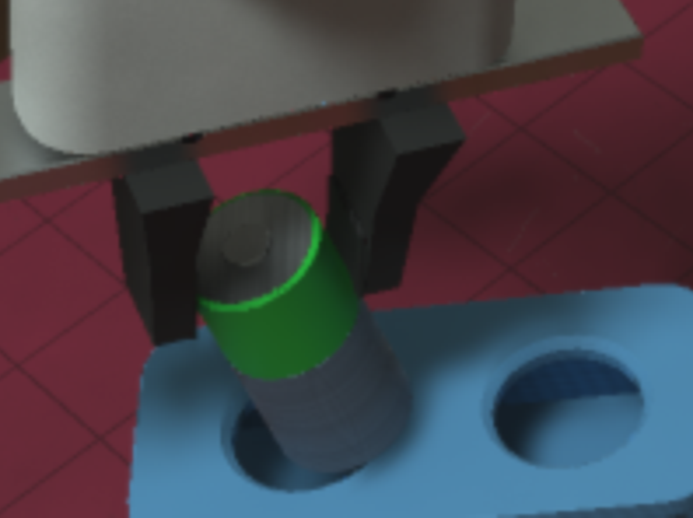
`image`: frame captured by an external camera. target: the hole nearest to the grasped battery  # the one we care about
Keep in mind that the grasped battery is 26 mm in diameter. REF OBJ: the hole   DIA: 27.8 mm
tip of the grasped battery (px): [345, 412]
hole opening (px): [305, 424]
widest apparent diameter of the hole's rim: 153 px
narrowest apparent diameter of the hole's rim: 114 px
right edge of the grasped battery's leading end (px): [411, 386]
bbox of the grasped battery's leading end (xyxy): [278, 353, 412, 473]
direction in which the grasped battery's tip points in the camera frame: [0.29, 0.70, 0.65]
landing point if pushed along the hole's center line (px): [348, 427]
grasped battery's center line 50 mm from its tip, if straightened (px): [301, 223]
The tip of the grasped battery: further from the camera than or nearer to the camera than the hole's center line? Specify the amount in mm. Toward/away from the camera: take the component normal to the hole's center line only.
nearer, 3 mm
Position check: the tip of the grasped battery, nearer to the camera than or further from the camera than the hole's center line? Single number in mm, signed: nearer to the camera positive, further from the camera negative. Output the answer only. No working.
3
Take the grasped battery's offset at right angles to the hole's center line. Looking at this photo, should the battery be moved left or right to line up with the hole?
It should be moved left.
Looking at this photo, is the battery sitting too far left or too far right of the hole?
It's sitting too far right.
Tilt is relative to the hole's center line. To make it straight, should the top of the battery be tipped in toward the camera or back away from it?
It should be tipped 2 degrees back away from the camera.
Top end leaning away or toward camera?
toward
